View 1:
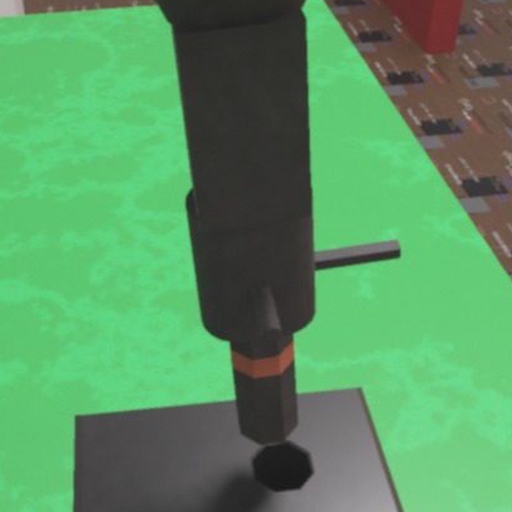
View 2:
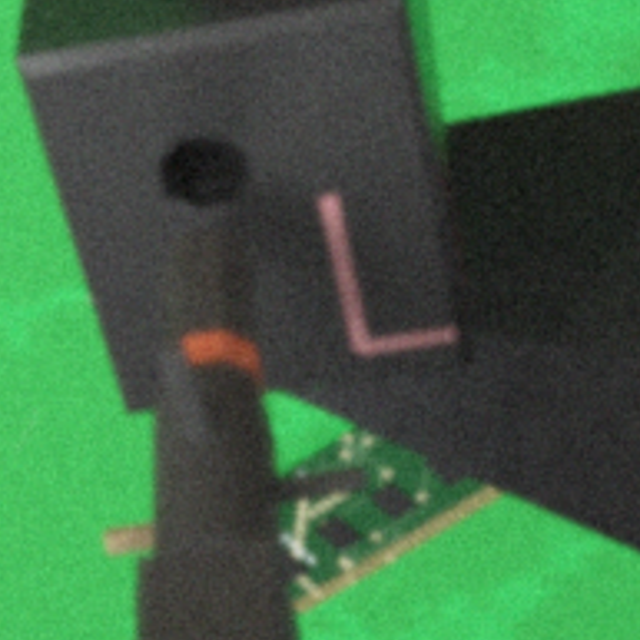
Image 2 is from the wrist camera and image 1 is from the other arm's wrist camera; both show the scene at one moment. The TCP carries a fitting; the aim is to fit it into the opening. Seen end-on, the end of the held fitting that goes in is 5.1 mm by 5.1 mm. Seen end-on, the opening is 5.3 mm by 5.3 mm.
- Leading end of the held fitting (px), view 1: (267, 421)
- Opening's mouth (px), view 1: (281, 465)
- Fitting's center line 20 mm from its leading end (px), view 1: (253, 245)
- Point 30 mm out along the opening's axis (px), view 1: (296, 198)
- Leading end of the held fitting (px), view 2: (211, 260)
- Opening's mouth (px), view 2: (205, 175)
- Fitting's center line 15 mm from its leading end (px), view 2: (216, 452)
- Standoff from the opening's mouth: 6.4 mm
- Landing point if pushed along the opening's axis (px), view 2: (211, 194)
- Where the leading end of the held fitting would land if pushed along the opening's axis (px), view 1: (265, 468)

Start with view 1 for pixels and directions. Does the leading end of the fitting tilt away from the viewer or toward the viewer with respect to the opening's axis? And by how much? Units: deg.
Away, 1 deg

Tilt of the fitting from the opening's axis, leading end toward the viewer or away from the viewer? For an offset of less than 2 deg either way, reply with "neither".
neither

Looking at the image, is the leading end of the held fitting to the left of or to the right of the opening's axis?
Left

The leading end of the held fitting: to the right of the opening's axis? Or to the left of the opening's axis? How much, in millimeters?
Left, 1.5 mm

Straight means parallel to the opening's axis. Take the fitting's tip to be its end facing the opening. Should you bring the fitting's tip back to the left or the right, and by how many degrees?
The left, 5°

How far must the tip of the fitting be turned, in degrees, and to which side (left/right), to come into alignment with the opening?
5 degrees, left

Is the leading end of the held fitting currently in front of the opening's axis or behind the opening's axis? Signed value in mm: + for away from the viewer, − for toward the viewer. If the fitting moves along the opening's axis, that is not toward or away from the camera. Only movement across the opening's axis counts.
-0.4

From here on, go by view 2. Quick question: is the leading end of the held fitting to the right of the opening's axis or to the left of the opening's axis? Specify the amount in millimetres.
Right, 0.4 mm

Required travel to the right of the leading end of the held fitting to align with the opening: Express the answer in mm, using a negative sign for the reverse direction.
-0.4

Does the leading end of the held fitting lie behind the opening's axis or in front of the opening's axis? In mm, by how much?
Behind, 1.5 mm
